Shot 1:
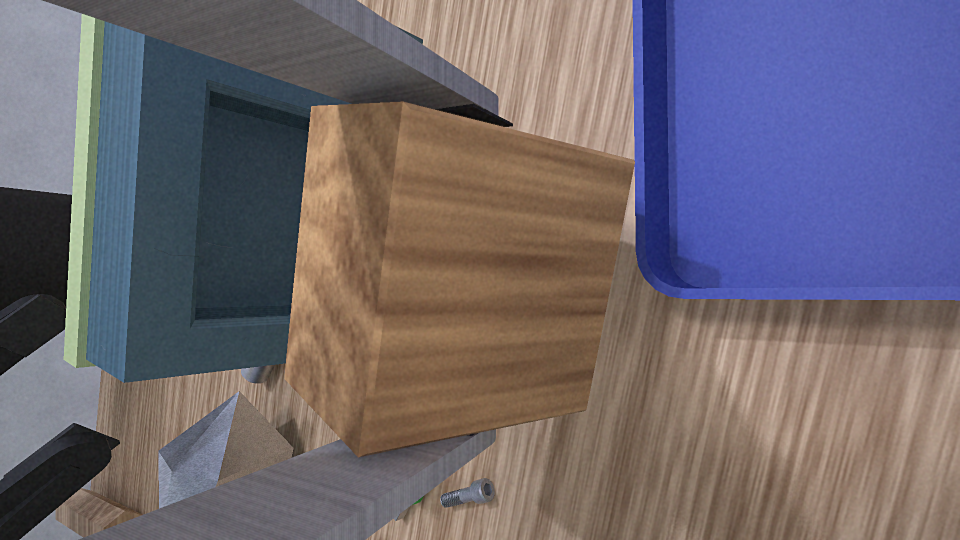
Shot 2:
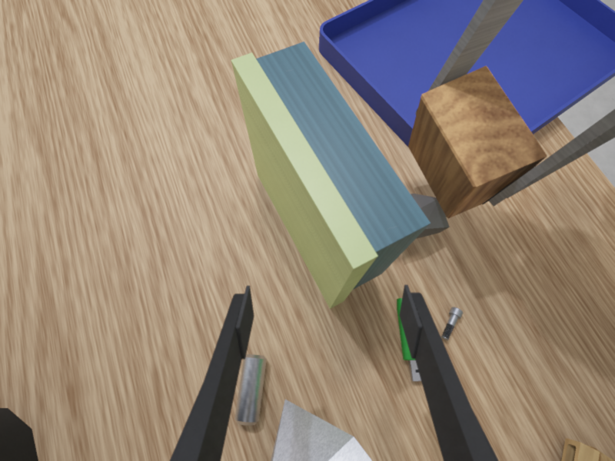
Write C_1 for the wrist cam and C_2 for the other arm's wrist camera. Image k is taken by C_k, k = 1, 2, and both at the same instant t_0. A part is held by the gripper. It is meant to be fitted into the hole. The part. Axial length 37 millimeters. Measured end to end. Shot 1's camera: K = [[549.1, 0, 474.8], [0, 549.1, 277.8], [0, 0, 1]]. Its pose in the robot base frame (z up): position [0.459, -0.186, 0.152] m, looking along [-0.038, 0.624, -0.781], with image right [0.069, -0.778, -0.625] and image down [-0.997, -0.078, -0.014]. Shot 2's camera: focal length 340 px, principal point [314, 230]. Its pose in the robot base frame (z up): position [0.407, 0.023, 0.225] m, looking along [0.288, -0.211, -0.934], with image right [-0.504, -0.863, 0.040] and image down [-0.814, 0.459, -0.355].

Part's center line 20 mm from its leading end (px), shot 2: [467, 148]
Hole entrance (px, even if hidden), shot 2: [357, 190]
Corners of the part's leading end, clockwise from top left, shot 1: [313, 111], [516, 154], [483, 354], [287, 372]
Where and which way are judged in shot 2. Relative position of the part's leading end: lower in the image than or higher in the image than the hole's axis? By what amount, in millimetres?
Lower, 5 mm
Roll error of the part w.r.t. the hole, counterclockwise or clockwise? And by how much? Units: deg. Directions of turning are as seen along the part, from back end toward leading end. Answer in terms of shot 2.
Counterclockwise, 2 degrees
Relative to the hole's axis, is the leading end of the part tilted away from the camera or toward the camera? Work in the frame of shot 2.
Away
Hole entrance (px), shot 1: [306, 218]
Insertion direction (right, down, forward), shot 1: [-0.77, -0.11, 0.62]
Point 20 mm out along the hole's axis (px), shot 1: [349, 221]
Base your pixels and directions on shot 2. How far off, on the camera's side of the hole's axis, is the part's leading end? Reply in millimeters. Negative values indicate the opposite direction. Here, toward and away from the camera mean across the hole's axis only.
+4
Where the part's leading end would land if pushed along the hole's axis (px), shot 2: [364, 197]
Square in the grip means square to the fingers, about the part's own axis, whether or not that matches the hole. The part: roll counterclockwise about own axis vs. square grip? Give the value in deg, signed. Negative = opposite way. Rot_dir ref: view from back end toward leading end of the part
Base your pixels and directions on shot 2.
-2
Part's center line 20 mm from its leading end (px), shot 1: [463, 271]
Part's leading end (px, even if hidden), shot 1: [412, 253]
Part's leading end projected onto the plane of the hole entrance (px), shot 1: [297, 239]
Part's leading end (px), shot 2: [434, 163]
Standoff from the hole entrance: 47 mm
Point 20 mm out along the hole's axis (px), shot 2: [387, 175]
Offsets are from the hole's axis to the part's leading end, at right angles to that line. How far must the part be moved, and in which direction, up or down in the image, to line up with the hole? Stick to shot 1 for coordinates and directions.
6 mm up
